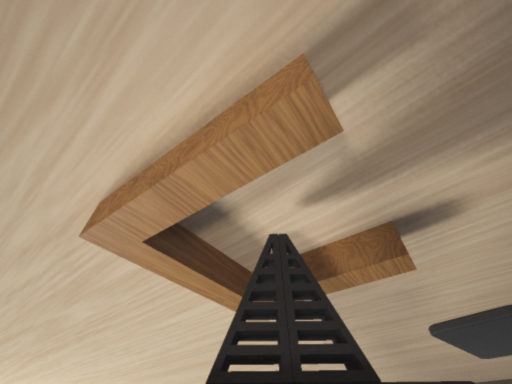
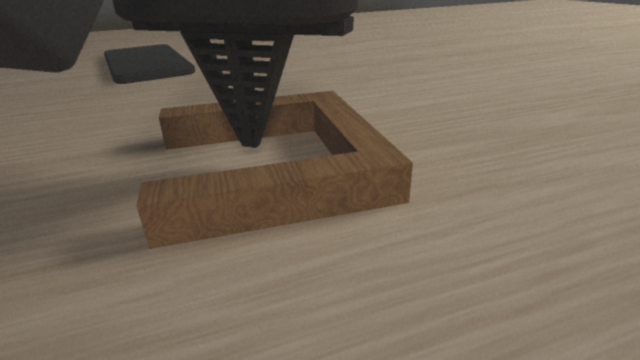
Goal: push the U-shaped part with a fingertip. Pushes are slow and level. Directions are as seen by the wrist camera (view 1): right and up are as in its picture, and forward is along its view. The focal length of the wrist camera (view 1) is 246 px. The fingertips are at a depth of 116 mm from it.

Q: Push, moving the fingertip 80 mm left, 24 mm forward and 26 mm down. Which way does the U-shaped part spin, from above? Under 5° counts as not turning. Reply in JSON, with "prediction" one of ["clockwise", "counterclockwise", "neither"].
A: {"prediction": "neither"}
